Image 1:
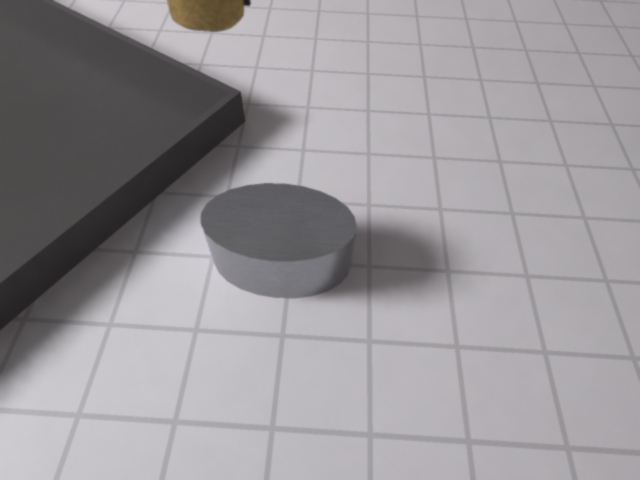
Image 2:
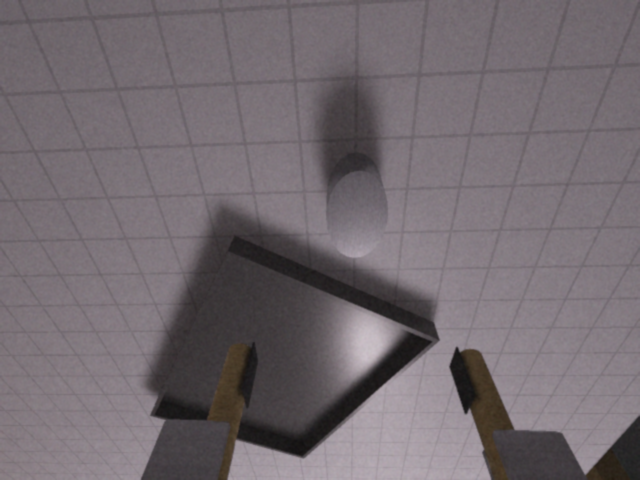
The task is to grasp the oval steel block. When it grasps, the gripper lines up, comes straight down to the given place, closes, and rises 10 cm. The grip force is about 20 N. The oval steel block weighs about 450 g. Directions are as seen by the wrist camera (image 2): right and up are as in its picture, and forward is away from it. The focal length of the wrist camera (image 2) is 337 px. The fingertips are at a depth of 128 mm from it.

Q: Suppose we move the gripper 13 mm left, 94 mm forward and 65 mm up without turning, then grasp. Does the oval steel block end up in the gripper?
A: No.

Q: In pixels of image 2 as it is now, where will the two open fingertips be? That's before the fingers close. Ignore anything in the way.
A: [263, 206] and [376, 208]

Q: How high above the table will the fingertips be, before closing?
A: 19 mm
